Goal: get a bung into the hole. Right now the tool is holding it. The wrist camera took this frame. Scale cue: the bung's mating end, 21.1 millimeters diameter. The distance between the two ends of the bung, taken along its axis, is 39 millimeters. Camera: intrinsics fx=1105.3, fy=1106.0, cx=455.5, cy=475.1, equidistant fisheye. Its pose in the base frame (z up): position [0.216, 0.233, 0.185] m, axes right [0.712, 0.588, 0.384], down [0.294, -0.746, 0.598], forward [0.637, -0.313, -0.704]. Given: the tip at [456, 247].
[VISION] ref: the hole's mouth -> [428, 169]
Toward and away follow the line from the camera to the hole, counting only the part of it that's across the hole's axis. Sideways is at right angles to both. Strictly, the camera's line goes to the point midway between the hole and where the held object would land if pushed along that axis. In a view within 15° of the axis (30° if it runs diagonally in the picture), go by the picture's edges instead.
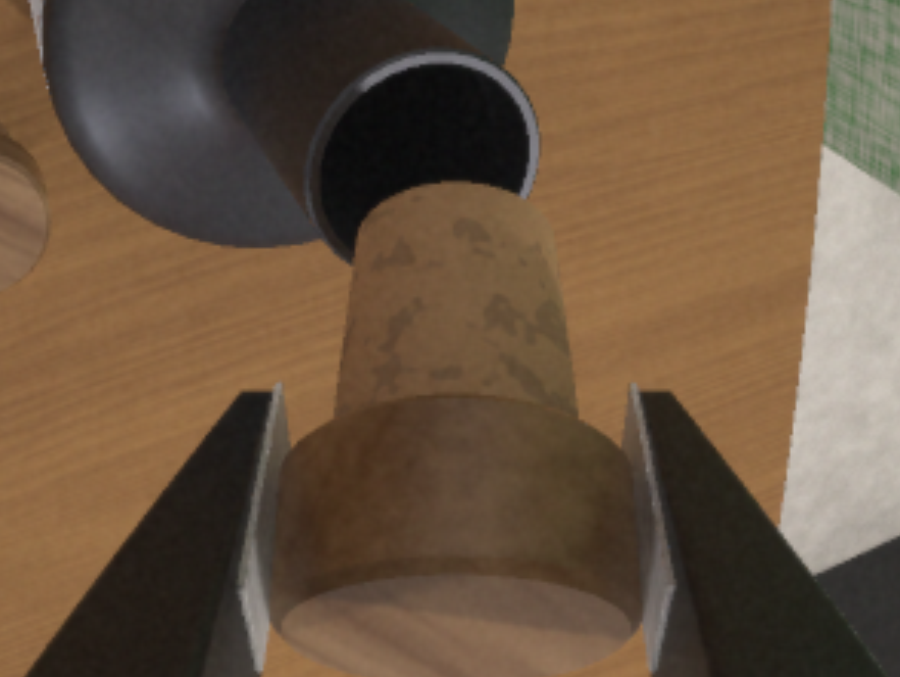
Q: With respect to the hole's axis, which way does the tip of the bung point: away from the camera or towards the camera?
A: towards

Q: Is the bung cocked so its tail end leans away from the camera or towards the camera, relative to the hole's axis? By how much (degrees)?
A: 7° away

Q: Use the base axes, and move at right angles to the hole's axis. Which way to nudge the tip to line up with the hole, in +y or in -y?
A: +y

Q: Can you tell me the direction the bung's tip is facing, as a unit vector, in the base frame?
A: [0.02, 0.53, -0.85]

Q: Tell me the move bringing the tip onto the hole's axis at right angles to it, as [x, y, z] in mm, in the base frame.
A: [-3.5, 4.1, 0.0]

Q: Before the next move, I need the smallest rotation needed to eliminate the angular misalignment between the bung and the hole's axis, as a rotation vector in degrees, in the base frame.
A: [-32, 1, 0]

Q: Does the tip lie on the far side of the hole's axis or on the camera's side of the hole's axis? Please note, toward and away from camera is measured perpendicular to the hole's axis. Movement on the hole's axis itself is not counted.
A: far side

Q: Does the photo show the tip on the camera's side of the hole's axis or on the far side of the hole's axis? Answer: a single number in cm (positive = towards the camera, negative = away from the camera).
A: -0.44

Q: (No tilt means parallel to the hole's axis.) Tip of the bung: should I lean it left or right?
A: Left.

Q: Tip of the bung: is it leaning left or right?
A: Right.
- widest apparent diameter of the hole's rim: 224 px
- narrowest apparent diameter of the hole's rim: 190 px
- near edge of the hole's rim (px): [360, 95]
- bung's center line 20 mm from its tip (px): [456, 431]
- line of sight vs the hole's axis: 32°
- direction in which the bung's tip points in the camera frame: [0.00, -0.89, 0.45]
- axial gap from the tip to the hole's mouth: 0.68 cm
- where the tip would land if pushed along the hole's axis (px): [429, 218]
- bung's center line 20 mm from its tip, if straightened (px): [550, 356]
